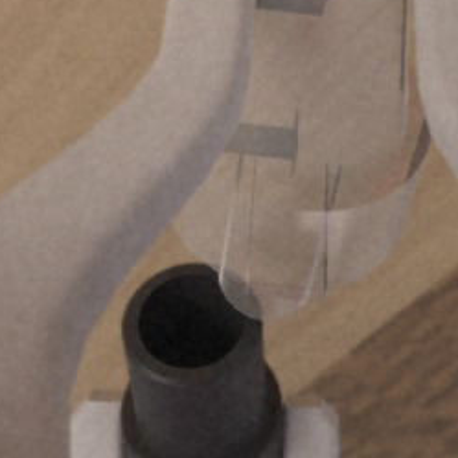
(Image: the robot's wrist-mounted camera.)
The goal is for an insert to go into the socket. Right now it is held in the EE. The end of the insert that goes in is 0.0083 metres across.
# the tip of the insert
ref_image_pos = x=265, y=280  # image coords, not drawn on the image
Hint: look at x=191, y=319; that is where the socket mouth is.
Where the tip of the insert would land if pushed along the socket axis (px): x=265, y=291
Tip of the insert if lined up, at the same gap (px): x=190, y=308
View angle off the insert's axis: 34°
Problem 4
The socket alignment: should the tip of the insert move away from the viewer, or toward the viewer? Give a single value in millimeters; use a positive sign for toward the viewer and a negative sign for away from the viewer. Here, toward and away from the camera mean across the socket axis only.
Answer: 2.1
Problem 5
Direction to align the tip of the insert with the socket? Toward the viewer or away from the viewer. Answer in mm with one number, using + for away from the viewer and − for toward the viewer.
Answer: -2.1
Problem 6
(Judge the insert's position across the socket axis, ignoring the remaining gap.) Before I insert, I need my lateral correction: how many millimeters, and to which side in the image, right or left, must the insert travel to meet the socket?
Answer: 6.7 mm, left
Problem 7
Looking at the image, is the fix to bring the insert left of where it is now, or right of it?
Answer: The fix is to bring it left.
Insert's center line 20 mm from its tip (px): x=296, y=135
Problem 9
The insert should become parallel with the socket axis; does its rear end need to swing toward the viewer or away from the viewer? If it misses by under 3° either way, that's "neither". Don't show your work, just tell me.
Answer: neither
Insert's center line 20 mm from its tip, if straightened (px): x=258, y=132
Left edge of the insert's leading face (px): x=221, y=281
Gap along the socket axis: 1.7 mm
